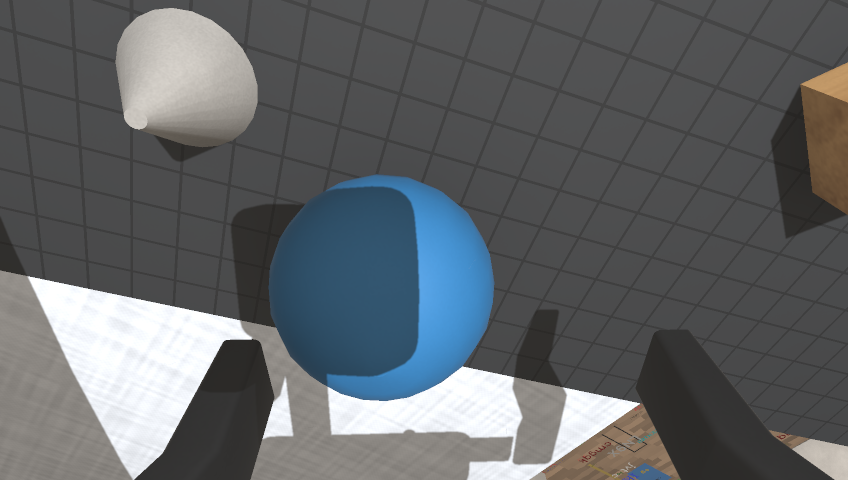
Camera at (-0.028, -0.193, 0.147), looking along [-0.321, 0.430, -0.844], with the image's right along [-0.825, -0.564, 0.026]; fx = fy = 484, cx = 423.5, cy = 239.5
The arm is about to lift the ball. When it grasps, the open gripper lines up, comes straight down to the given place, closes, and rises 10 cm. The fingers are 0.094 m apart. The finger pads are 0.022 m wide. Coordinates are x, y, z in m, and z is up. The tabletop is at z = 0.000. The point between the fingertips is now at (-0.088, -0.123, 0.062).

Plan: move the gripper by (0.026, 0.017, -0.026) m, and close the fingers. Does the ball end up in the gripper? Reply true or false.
true

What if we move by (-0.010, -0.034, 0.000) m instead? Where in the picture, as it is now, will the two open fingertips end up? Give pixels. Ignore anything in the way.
(374, 301) and (786, 292)

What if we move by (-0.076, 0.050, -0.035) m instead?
(411, 449) and (641, 442)
